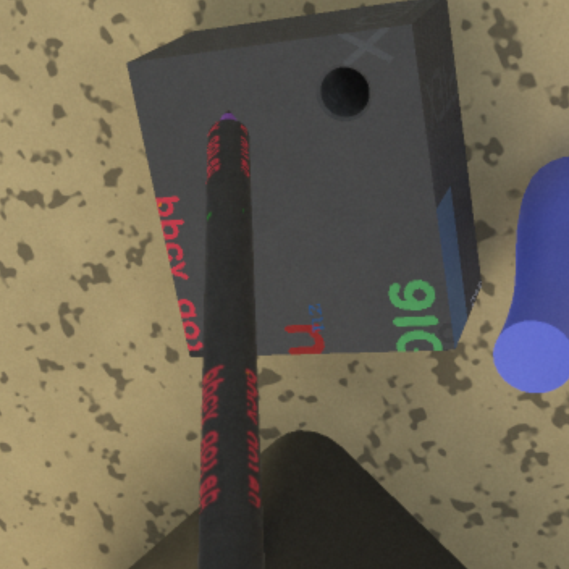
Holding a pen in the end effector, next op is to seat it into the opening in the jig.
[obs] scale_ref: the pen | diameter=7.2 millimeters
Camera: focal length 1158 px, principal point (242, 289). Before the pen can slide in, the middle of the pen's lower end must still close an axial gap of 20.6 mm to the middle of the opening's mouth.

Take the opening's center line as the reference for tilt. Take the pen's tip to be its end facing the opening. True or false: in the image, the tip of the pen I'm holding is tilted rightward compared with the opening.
False
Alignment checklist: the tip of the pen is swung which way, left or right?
left
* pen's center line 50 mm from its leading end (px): (229, 283)
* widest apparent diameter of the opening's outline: 51 px
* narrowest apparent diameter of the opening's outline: 48 px
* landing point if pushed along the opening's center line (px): (264, 86)
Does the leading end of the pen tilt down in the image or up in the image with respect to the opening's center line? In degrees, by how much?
up, 14°
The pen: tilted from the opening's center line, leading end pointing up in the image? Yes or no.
yes
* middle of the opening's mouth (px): (344, 92)
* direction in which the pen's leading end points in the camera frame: [-0.01, -0.61, 0.79]
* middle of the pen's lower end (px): (228, 112)
